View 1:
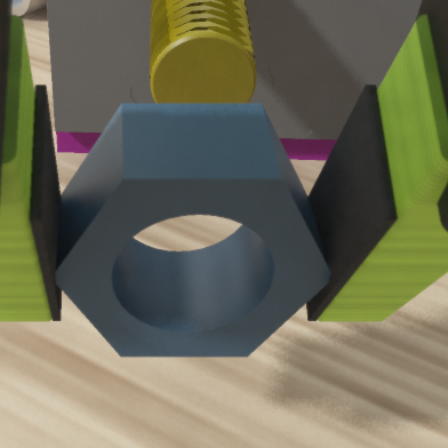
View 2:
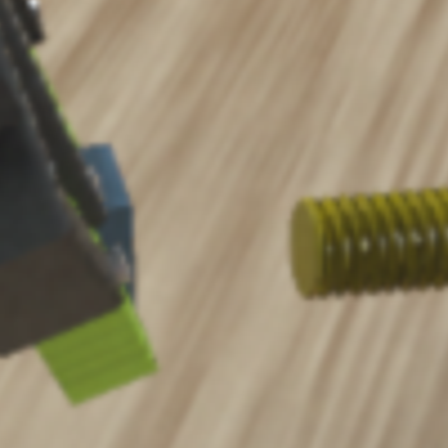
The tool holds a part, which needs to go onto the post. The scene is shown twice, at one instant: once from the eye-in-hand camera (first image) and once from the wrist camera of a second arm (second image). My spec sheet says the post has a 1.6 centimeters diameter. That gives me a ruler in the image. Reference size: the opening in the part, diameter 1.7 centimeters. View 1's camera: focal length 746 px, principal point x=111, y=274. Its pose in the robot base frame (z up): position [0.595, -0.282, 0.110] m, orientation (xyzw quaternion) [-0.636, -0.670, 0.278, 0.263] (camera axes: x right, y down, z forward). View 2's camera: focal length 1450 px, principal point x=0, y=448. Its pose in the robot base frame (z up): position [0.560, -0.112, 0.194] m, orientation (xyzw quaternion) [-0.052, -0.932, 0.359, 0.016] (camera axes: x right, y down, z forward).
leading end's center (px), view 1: x=183, y=197
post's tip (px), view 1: x=203, y=84
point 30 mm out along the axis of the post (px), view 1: x=212, y=219
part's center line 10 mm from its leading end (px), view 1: x=189, y=254
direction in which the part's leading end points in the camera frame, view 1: [0.00, -0.69, 0.72]
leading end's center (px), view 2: x=116, y=243
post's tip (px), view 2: x=301, y=249
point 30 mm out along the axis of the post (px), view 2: x=103, y=265
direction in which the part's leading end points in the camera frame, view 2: [0.99, -0.11, 0.12]
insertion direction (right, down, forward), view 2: [0.99, -0.09, 0.07]
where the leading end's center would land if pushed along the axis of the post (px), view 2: x=297, y=229
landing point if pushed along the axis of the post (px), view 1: x=180, y=76
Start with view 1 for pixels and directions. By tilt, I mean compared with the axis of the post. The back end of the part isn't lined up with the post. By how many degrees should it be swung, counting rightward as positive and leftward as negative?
-3.1°
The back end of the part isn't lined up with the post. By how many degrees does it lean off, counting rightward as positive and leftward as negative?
+3.1°
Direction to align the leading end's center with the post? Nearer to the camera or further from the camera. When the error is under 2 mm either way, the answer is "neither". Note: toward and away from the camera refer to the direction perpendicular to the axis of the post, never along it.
neither
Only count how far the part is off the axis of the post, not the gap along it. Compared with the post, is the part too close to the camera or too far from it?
Too close
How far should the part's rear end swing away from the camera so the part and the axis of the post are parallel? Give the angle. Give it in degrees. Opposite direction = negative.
+0.8
